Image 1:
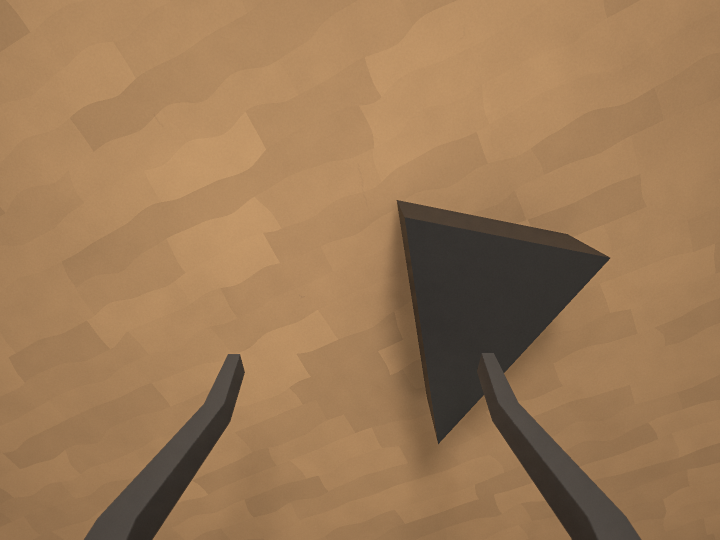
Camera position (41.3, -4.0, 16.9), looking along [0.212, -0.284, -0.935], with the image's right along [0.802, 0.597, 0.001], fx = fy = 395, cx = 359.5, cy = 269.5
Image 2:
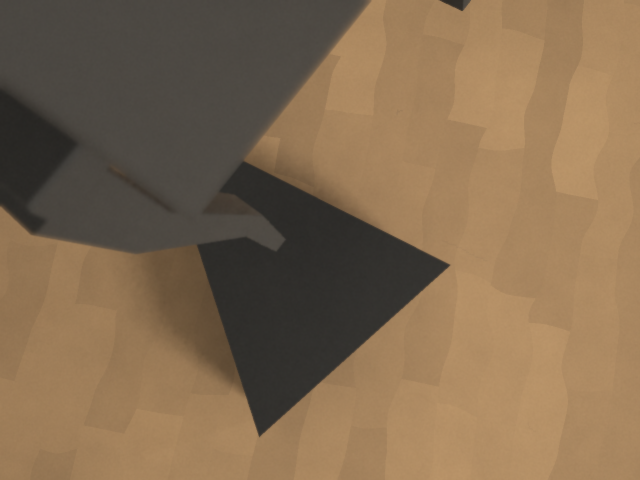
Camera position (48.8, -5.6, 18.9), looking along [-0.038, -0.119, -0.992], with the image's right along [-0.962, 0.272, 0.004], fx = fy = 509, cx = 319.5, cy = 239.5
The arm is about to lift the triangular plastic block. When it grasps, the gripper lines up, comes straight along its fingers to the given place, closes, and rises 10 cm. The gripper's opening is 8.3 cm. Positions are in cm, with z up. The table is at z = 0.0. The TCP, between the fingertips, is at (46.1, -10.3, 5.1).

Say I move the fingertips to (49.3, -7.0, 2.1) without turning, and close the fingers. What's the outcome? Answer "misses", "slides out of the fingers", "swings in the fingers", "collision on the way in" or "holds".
holds
